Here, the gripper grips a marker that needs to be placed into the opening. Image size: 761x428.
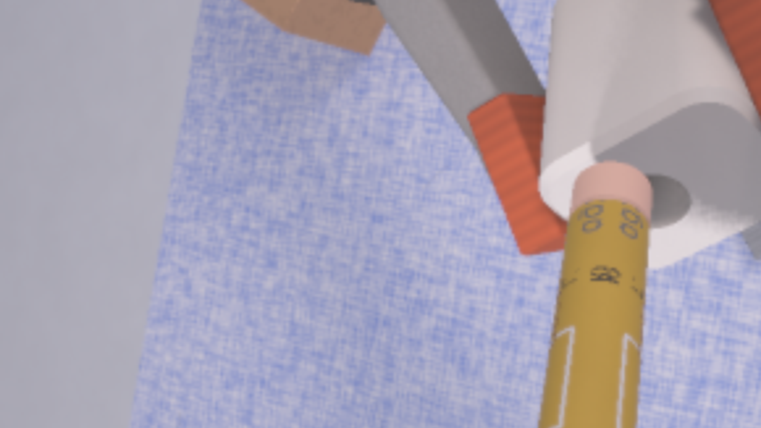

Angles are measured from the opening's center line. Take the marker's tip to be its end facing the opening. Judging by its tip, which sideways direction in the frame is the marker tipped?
Right
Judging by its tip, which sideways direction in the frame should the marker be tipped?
Left
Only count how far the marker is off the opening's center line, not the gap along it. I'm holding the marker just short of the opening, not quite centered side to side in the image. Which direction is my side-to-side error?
Leftward.
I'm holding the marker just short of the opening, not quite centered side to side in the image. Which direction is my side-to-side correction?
Rightward.
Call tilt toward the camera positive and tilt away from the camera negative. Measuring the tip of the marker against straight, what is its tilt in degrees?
-6°
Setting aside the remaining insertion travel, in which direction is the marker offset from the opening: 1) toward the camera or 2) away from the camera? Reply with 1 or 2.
1
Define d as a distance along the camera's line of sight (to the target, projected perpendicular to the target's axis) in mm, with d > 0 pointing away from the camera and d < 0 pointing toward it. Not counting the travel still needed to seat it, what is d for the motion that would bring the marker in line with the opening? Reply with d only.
13.6
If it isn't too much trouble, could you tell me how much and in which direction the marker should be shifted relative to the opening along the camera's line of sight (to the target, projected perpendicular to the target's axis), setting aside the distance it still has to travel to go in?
13.6 mm away from the camera
